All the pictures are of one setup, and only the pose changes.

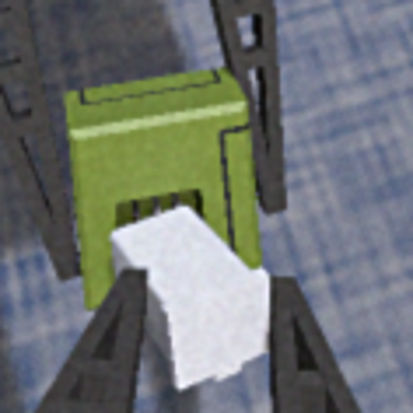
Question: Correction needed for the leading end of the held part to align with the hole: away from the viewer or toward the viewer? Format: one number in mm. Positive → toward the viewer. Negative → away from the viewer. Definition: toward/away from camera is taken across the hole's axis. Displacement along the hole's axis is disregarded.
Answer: 1.0

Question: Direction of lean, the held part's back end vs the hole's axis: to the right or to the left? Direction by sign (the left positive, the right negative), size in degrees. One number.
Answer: -14.3
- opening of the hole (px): (160, 227)

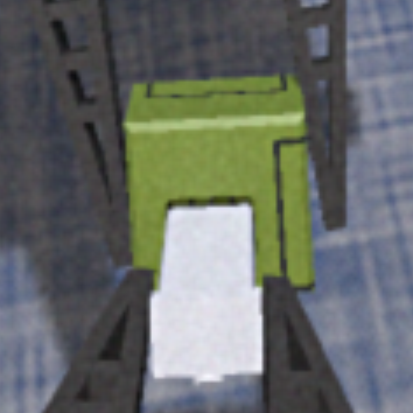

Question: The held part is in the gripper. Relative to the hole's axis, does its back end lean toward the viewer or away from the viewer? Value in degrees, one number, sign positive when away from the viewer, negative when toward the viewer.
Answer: 0.0

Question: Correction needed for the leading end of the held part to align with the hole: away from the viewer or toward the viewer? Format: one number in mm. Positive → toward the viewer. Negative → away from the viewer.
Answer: 0.1

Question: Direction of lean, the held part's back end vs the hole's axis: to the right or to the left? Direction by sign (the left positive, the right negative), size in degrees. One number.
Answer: 0.0
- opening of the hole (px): (211, 229)

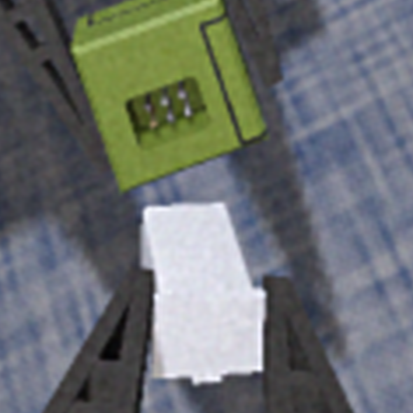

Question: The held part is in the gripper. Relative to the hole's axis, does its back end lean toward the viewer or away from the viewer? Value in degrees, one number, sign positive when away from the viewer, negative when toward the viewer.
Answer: 1.0

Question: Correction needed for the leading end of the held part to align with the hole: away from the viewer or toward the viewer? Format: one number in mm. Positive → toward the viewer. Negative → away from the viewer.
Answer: 5.5

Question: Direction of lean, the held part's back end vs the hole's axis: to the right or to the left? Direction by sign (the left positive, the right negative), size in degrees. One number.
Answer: -6.0
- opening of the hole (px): (167, 113)

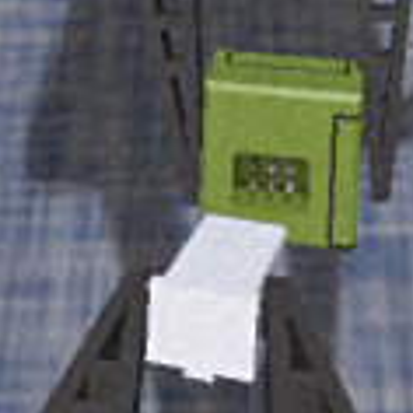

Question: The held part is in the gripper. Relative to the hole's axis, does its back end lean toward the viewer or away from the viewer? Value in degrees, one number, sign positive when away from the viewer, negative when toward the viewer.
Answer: -4.1

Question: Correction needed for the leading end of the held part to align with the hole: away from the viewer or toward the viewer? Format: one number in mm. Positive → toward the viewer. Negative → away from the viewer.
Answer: -2.1

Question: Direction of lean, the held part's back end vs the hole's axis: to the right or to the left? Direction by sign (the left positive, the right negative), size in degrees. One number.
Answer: 7.9
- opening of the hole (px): (270, 183)

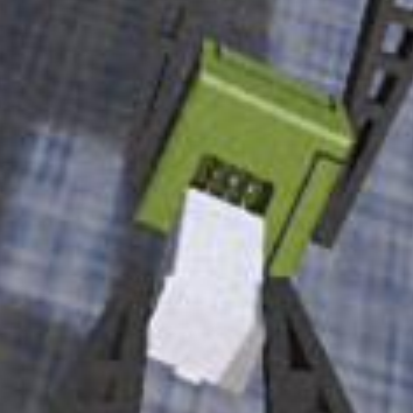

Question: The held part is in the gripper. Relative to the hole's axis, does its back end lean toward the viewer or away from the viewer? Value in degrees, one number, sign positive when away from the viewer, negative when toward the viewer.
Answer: 3.0

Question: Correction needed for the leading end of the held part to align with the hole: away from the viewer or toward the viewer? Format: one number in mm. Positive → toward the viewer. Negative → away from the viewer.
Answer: -2.8

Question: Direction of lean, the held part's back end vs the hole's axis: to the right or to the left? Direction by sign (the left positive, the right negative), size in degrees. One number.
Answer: 1.8
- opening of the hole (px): (228, 194)

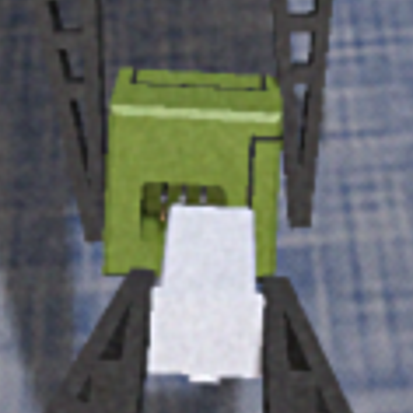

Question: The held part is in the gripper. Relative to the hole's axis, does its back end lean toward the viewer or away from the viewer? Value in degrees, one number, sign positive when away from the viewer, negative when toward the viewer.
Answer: 0.0

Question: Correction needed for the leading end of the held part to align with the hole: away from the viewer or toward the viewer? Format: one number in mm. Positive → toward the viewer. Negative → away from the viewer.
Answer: -1.6

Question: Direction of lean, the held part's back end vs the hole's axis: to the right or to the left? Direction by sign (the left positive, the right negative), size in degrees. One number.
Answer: 0.0
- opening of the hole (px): (182, 214)

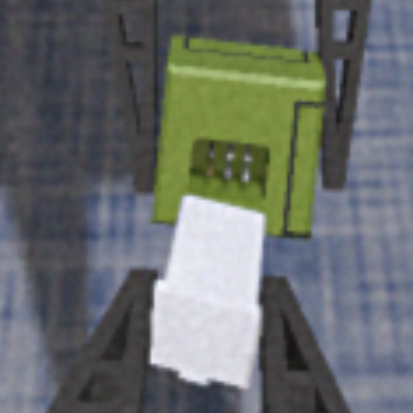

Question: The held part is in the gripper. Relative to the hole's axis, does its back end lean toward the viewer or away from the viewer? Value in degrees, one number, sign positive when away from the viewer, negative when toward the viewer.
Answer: 3.5

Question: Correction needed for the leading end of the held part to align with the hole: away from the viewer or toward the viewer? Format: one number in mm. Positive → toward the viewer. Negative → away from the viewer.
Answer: -1.2

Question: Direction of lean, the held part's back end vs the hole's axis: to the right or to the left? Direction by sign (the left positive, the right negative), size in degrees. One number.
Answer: 4.1
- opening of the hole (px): (228, 170)

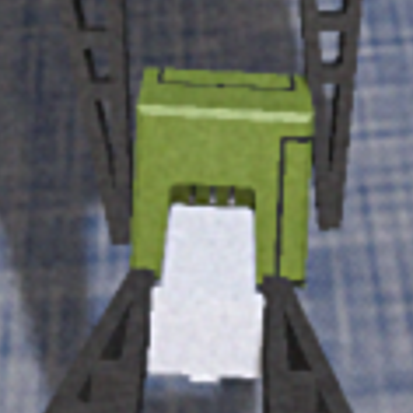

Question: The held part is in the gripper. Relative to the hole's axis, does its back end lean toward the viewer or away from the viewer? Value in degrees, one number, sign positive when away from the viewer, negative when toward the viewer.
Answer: 0.0

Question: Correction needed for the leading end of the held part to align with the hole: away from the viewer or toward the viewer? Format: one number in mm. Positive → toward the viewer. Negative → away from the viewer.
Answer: 0.0

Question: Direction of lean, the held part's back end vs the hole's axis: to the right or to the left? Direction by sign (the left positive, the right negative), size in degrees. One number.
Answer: 0.0
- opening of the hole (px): (211, 216)
